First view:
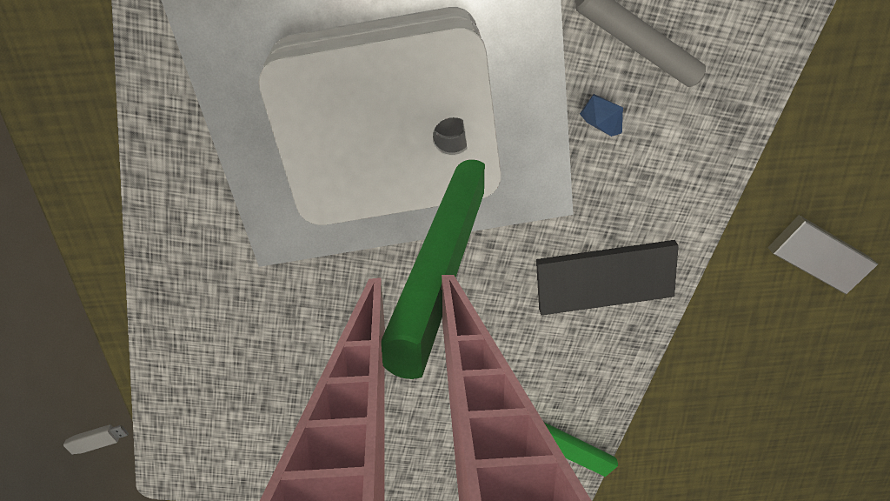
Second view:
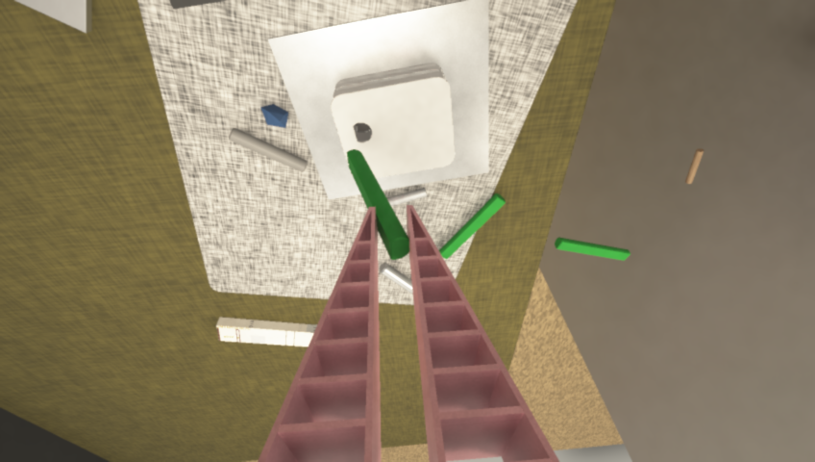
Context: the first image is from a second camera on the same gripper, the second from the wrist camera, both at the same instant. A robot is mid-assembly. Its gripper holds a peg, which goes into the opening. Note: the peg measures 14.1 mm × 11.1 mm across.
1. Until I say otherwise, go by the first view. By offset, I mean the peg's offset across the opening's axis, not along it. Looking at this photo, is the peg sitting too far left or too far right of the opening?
It's sitting too far right.
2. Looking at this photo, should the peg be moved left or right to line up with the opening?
It should be moved left.
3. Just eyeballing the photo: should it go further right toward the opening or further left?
It should go further left.
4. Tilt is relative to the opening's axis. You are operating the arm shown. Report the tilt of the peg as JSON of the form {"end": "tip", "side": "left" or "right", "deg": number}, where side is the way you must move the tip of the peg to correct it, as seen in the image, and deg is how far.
{"end": "tip", "side": "left", "deg": 16}
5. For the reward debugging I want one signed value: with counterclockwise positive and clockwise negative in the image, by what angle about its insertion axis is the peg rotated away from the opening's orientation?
-8°
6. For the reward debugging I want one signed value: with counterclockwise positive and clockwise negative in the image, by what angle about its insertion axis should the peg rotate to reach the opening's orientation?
8°
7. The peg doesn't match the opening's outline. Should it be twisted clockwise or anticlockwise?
anticlockwise
